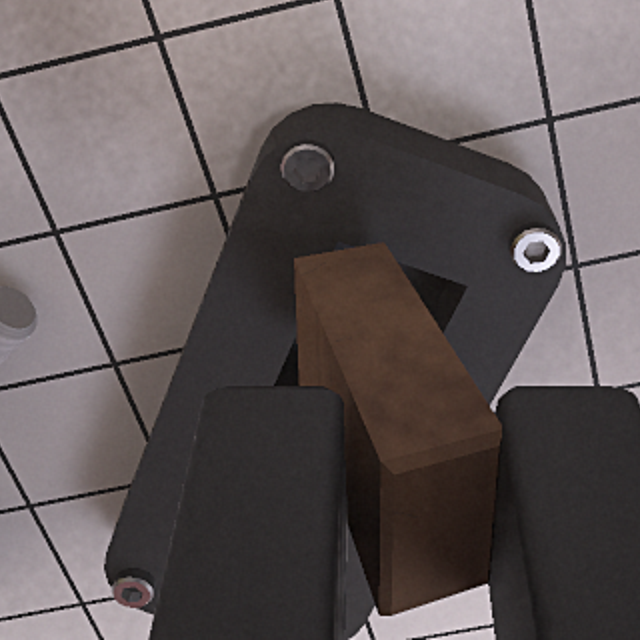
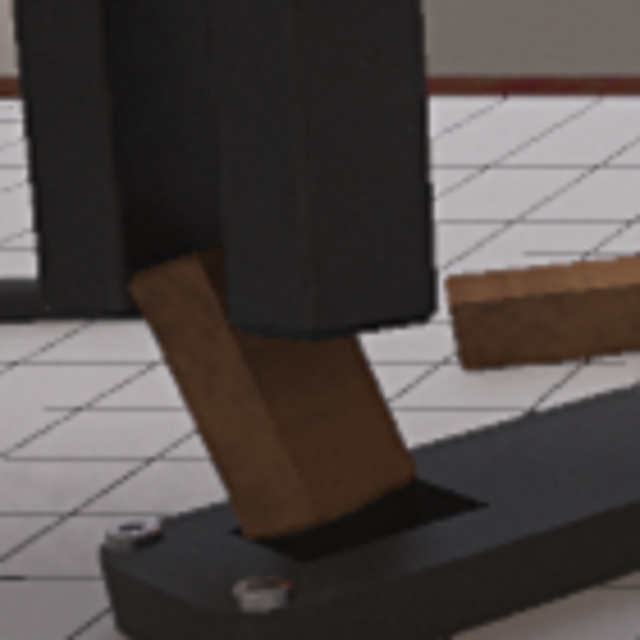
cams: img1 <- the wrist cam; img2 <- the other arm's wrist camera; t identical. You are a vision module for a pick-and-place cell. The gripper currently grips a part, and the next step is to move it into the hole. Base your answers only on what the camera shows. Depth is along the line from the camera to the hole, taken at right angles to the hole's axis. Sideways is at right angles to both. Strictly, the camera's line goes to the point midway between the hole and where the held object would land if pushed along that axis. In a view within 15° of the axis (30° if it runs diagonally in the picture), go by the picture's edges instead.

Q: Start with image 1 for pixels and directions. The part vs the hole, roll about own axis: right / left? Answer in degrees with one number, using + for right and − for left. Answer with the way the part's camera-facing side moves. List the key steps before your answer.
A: Across its tip, its midline runs from (301, 317) to (375, 303)
Matched to the hole, that would run from (304, 305) to (372, 315)
So it's rolled about 22° left
Final answer: -22

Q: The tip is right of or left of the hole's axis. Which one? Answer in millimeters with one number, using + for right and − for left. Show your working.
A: Tip at (339, 310), hole at (366, 340)
Gap along the axis ≈ 3.7 mm
Pushed straight in, it lands at (339, 292)
Its miss has a component of 27.8 px left
Scale that way ≈ 7.99 px/mm
Offset = 27.8 / 7.99 = 3.5 mm
Final answer: -3.5

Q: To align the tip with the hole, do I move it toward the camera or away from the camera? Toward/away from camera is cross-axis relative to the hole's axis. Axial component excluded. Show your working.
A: Image 1: tip at (339, 310), hole at (366, 340)
Image 2: tip at (337, 511), hole at (360, 518)
Let g be the gap along the axis, d the offset away from image 1's camera, and s the offset to the right in image 1
s ≈ -3.5 mm
In image 1 it looks -3.5 mm out along the axis: 0.61 g + 0.79 d + 0.02 s = -3.5
In image 2 it looks 1.1 mm out along the axis: 0.95 g + 0.23 d + 0.21 s = 1.1
Solving: g = 3.7 mm, d = -7.2 mm
Final answer: Away

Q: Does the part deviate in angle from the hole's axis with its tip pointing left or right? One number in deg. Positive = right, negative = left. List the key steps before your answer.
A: Tip at (339, 310)
30 mm back along its center line: (437, 520)
If it were straight, that would be at (327, 530)
The difference has a component of 110.6 px right
At about 11.96 px/mm, that's 110.6 / 11.96 = 9.2 mm
Its back end leans asin(9.2 / 30) = 18° that way, so its tip points left
Final answer: -18
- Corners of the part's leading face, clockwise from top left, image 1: (299, 259), (375, 245), (374, 356), (303, 372)
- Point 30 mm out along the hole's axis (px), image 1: (367, 553)
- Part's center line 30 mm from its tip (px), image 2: (222, 258)
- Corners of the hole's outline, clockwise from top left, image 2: (225, 531), (412, 475), (492, 505), (302, 564)
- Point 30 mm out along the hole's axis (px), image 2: (310, 266)
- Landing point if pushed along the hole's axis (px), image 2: (343, 542)
